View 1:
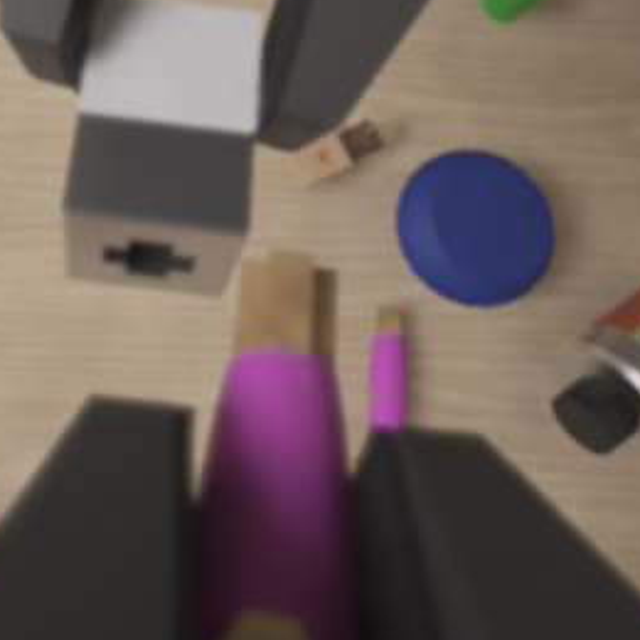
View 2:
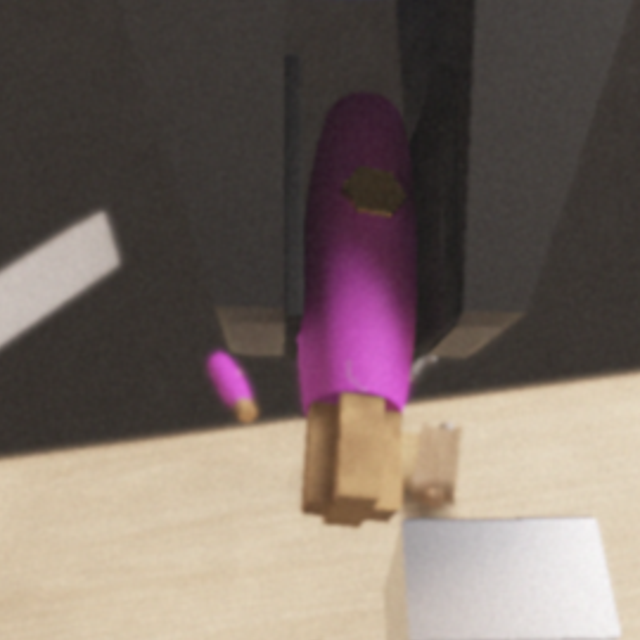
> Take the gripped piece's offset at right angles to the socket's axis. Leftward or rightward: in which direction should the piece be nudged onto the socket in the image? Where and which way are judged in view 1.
Leftward
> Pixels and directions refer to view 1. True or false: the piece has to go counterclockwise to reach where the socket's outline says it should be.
False.
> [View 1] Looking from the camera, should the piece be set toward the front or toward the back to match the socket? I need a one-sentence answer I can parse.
It should be set toward the back.
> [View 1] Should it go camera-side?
No.
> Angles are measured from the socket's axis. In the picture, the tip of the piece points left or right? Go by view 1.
right
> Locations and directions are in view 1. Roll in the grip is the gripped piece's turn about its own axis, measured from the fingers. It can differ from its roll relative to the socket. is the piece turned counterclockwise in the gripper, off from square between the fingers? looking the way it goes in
yes
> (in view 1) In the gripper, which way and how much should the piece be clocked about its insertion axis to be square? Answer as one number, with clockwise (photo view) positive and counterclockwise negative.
7°
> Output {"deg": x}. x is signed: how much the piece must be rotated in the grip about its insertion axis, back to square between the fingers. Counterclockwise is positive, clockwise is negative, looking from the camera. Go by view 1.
{"deg": -7}
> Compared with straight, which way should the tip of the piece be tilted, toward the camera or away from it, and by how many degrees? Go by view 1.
Toward the camera, 6°
